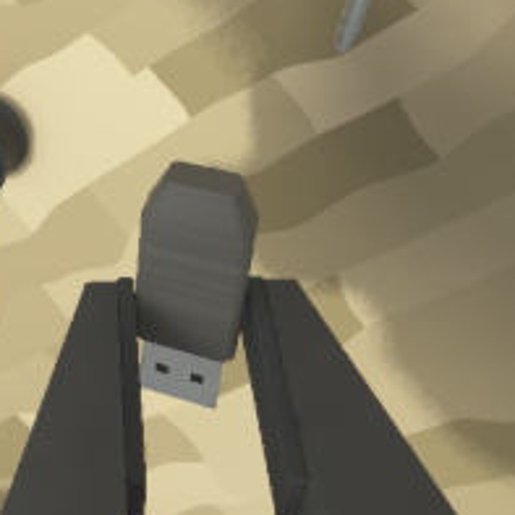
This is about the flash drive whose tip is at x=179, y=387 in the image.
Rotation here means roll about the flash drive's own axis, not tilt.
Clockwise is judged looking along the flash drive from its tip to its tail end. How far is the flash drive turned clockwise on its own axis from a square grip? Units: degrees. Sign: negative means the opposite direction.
-19
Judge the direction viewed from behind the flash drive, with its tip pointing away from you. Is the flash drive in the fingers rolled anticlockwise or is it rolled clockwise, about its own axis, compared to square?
Clockwise
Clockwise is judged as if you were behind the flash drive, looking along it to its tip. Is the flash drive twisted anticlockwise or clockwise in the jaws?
Clockwise
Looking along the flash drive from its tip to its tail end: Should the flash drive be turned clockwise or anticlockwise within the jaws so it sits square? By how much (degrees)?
19° clockwise
